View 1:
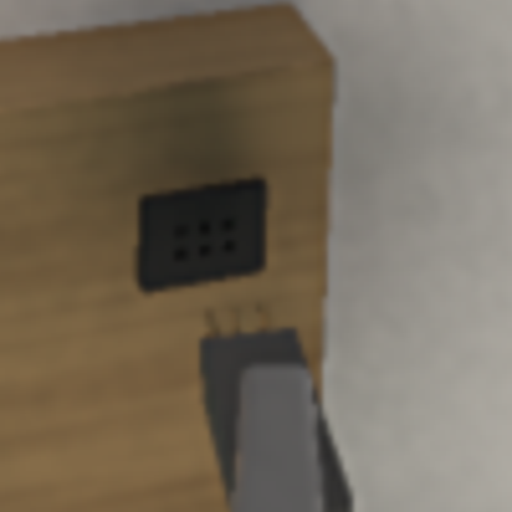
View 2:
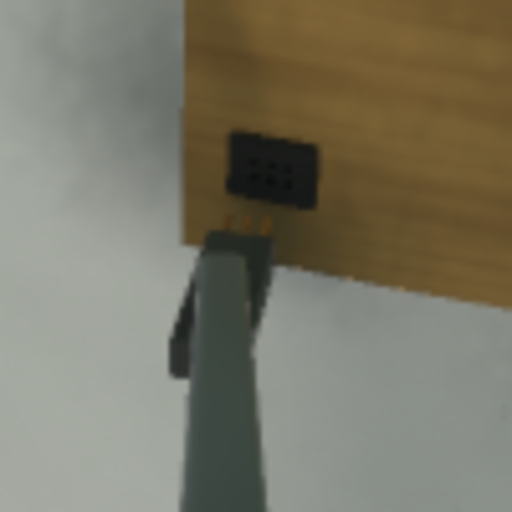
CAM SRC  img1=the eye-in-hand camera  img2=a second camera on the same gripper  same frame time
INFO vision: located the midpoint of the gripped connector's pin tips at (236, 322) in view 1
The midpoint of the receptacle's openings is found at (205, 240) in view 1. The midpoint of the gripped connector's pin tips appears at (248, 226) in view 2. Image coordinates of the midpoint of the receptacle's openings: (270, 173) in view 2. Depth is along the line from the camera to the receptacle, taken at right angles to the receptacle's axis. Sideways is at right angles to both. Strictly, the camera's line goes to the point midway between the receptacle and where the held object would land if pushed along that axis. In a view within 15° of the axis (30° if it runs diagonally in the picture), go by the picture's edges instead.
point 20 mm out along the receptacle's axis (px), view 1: (270, 362)
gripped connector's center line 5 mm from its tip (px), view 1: (246, 355)
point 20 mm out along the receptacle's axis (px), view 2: (225, 252)
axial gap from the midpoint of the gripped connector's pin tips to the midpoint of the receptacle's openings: 13.4 mm
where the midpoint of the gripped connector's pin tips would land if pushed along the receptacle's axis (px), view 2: (278, 174)
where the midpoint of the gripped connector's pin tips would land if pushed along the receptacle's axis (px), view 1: (195, 242)
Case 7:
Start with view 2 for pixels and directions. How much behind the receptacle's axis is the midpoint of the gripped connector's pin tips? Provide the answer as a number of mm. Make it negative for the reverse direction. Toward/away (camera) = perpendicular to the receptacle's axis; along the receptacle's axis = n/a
-0.4
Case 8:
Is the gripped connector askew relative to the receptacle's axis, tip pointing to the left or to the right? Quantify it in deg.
left, 7°
